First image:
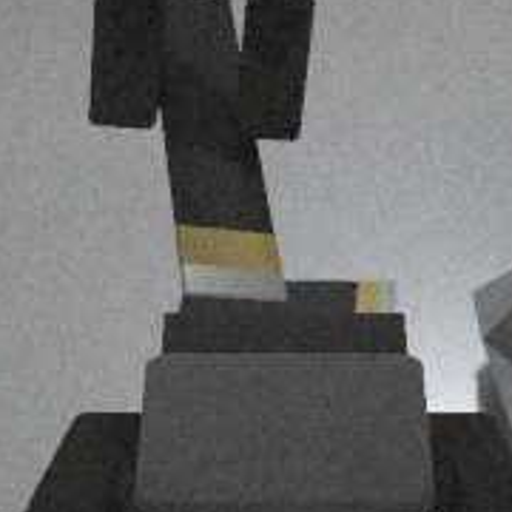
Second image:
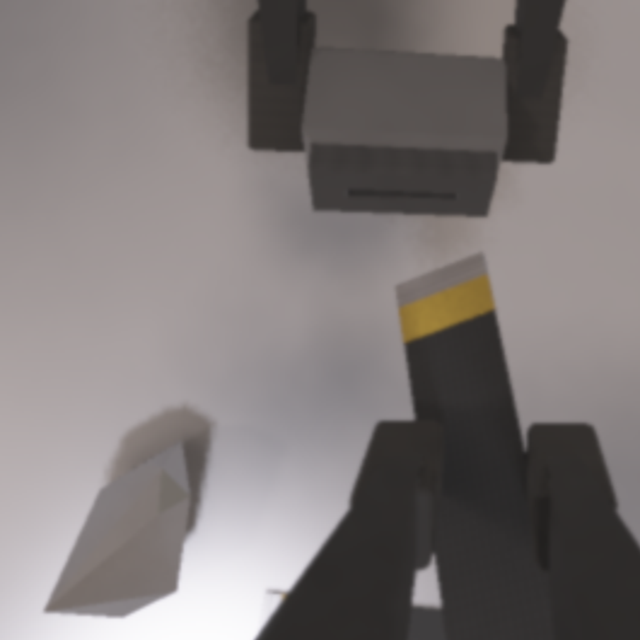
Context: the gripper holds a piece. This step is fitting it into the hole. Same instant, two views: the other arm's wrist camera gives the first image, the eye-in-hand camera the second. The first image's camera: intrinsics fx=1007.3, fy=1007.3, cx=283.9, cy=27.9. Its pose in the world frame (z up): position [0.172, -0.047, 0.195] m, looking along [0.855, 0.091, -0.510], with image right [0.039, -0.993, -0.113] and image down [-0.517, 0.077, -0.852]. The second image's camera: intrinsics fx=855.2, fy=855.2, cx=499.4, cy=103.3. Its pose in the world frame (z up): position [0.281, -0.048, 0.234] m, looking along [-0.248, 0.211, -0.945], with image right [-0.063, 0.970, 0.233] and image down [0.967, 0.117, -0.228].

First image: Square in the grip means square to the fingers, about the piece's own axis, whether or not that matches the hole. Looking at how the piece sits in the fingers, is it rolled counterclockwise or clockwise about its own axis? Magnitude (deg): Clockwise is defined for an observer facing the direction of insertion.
counterclockwise, 26°
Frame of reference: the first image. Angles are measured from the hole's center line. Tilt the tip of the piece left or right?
Left
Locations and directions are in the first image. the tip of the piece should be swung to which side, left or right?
left
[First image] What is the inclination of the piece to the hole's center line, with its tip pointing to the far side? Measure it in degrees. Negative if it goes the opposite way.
3
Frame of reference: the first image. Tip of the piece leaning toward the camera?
No
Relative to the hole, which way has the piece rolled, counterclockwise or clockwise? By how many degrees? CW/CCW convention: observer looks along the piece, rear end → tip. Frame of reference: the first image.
counterclockwise, 32°
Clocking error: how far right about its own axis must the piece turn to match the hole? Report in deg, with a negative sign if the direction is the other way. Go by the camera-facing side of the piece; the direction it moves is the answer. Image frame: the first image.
-32
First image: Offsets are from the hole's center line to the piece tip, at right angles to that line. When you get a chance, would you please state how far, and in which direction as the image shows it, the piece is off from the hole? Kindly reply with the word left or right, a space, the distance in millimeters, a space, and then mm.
left 7 mm
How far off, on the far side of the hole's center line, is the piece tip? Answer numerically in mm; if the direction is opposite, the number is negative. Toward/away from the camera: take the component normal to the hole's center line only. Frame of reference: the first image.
8
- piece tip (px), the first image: (236, 296)
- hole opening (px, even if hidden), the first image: (284, 336)
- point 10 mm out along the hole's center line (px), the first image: (284, 264)
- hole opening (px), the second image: (402, 195)
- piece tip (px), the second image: (439, 270)
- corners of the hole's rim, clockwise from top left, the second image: (347, 189), (457, 194), (455, 200), (347, 196)
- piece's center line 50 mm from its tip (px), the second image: (499, 610)
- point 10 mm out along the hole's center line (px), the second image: (399, 252)
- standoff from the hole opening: 9 mm
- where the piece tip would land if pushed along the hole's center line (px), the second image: (440, 218)
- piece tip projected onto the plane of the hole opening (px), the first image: (234, 361)
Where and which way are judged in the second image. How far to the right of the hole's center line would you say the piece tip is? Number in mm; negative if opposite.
6
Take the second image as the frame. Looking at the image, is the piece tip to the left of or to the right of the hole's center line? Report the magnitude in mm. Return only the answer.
right, 6 mm
